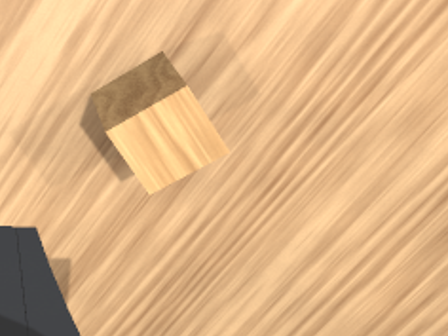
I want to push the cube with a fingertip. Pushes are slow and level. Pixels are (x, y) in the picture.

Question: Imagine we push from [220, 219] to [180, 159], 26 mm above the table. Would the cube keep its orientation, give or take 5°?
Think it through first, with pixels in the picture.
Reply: In the picture, it goes mostly up.
The center of mass is at [156, 121]. Projected to the push's height, it's at [163, 135].
The push's line passes through the center of mass.
Pushing up, through the center of mass, slides it with almost no turn.
Answer: Yes.
